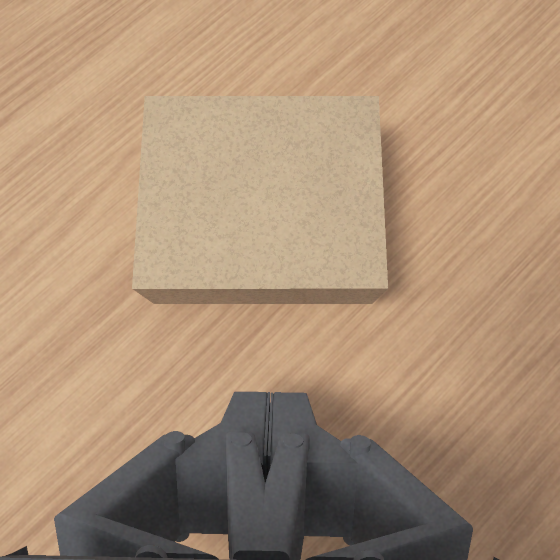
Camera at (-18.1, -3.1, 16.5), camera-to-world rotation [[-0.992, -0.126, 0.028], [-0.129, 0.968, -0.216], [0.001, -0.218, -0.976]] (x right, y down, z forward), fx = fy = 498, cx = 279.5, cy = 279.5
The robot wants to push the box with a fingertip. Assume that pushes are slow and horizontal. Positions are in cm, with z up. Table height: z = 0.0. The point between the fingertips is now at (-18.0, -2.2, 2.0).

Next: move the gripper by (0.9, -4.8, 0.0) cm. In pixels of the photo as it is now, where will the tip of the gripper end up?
(261, 257)

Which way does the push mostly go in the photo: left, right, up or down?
up

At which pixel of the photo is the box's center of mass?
(262, 203)

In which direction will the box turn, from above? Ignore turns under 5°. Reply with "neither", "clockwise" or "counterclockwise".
neither

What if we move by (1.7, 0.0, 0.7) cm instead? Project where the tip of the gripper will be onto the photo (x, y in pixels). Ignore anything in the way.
(205, 417)
